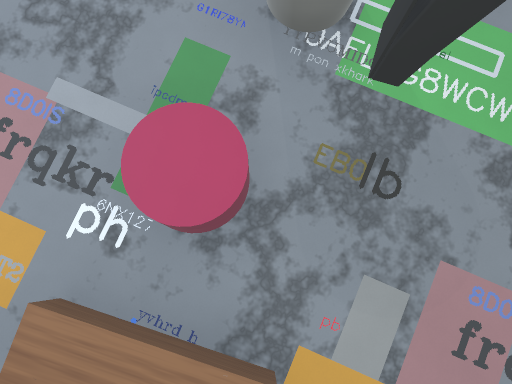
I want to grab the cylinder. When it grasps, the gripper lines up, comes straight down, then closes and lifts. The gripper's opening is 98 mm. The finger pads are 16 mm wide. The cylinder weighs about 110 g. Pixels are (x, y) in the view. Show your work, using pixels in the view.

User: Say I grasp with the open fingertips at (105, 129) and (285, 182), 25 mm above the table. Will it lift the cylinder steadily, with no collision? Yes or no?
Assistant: Way in: clear.
The fingers overlap it by 15 mm from their tips.
Width at the pads: 60 mm
Once gripped, the pads press on it head-on.
Weight: about 110 g
Center of mass: (190, 171), 8 mm horizontally from the middle of where it's gripped
The pads can hold that.
Answer: Yes
